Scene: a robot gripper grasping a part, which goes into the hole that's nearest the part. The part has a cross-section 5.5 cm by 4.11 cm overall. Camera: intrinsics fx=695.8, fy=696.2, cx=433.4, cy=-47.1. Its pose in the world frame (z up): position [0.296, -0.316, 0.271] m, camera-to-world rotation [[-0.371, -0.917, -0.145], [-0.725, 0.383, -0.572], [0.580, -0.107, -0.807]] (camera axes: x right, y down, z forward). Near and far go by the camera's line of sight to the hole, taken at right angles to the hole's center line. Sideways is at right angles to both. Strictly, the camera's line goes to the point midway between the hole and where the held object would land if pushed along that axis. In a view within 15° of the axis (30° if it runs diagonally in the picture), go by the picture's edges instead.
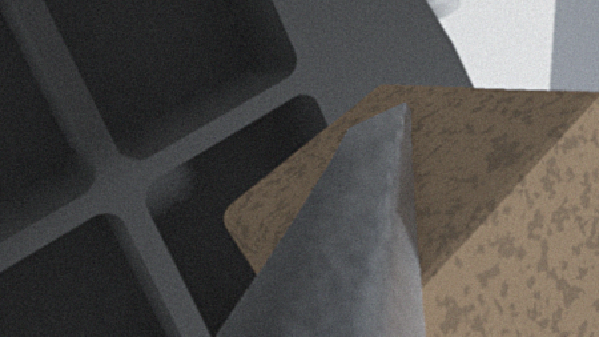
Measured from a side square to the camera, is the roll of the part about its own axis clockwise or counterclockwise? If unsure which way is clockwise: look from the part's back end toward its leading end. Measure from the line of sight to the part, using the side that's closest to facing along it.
clockwise
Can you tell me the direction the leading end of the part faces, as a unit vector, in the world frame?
[-0.03, 0.01, -1.00]
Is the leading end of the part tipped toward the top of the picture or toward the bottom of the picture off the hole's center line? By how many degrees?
down, 1°
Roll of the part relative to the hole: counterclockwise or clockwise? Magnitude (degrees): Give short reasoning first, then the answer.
Across its leading end, its midline runs from [297, 332] to [443, 187]
Matched to the hole, that would run from [292, 323] to [447, 195]
So it's rolled about 6° counterclockwise
Answer: counterclockwise, 6°
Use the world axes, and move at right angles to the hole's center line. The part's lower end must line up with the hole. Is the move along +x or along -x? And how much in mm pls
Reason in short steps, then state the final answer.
Move toward the bottom of the picture ≈ 6.5 mm, along [-0.53, 0.85, 0.00]
Move to the far side ≈ 1.4 mm, along [-0.85, -0.53, 0.00]
x: 6.5 × -0.53 + 1.4 × -0.85 = -4.6 mm
Answer: -x, 4.6 mm
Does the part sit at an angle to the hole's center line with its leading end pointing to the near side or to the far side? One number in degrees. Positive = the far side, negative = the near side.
1
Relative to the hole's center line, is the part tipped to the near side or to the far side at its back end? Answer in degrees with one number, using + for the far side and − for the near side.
-1
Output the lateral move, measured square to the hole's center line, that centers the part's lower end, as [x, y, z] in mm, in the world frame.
[-4.6, 4.8, 0.0]
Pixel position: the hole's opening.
[281, 241]
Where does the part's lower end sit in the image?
[376, 254]
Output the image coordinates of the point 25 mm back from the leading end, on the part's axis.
[450, 285]
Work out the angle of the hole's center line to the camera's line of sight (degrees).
28°
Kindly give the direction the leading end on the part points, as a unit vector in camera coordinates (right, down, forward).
[-0.58, 0.14, 0.81]
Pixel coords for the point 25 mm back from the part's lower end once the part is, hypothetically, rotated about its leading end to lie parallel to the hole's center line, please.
[451, 289]
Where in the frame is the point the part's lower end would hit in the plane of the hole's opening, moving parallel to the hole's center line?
[290, 213]
